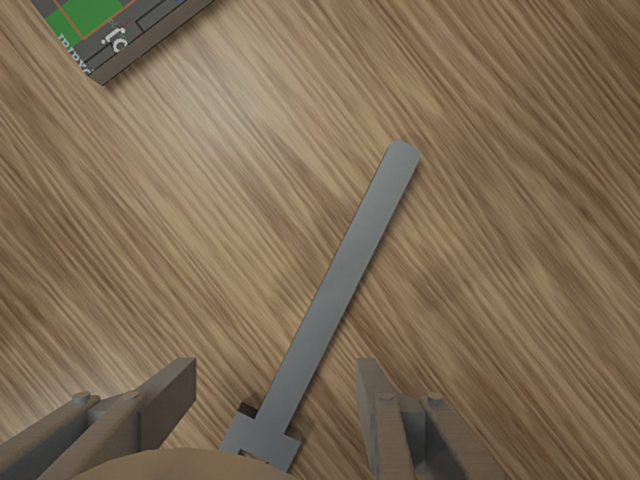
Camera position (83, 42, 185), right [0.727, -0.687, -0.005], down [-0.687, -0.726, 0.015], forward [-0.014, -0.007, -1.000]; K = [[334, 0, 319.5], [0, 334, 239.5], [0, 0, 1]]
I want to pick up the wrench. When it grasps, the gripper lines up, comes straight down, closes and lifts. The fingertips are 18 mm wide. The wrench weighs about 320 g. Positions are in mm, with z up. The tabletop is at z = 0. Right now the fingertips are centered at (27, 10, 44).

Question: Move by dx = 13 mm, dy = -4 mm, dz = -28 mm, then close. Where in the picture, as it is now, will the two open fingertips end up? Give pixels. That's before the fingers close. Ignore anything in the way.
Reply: (241, 344) and (374, 344)

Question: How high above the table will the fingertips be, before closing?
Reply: 16 mm

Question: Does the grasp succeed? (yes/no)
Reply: no

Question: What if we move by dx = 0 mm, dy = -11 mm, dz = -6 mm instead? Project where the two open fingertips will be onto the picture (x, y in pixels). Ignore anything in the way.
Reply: (217, 390) and (370, 391)
